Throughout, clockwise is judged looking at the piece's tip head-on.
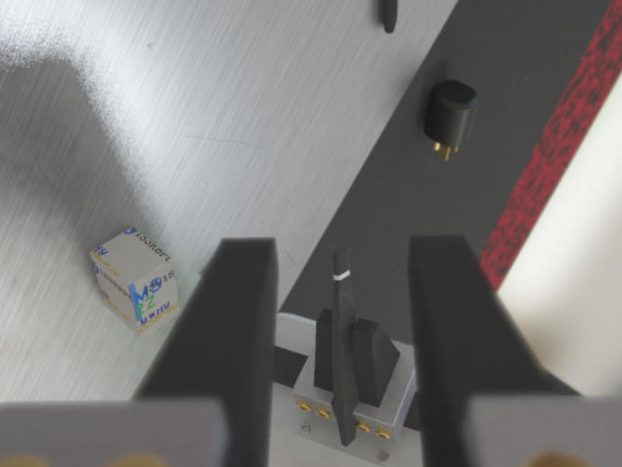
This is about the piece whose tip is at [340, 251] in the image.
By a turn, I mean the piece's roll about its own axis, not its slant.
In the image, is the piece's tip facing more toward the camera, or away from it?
Toward

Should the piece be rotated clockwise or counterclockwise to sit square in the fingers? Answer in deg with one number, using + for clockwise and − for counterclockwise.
-14.0
